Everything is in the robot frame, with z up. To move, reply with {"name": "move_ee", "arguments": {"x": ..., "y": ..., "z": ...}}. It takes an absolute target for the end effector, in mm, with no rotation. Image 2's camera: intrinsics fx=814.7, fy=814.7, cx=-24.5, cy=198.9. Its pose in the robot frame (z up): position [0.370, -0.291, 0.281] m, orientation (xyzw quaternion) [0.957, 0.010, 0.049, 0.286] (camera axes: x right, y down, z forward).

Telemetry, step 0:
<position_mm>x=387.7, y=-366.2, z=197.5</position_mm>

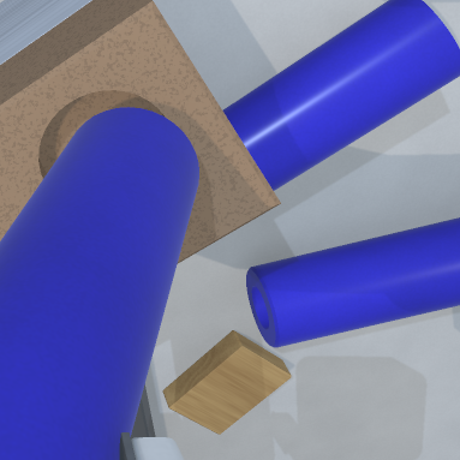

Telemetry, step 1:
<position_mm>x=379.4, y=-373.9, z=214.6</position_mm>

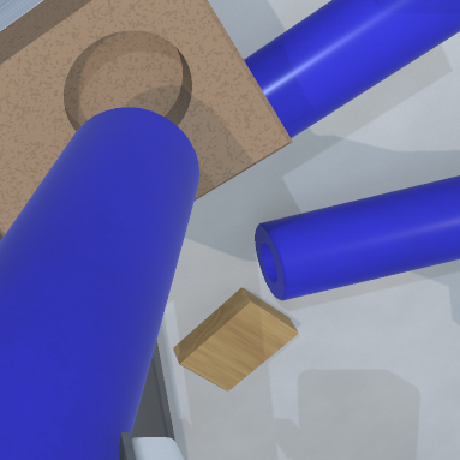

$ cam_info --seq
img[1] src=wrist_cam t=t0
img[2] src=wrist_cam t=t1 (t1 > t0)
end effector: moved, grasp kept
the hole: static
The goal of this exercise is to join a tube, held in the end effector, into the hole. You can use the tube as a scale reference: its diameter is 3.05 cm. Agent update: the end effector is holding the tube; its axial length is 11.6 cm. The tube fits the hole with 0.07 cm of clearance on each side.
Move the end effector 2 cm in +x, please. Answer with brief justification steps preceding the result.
Now at x=379.4, y=-373.9, z=214.6
Move by x=20.0, y=0.0, z=0.0
x: 379.4 + 20.0 = 399.4
y: -373.9 + 0.0 = -373.9
z: 214.6 + 0.0 = 214.6
Answer: {"name": "move_ee", "arguments": {"x": 399.4, "y": -373.9, "z": 214.6}}
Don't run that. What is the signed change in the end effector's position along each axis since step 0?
x=-8.3, y=-7.7, z=17.1
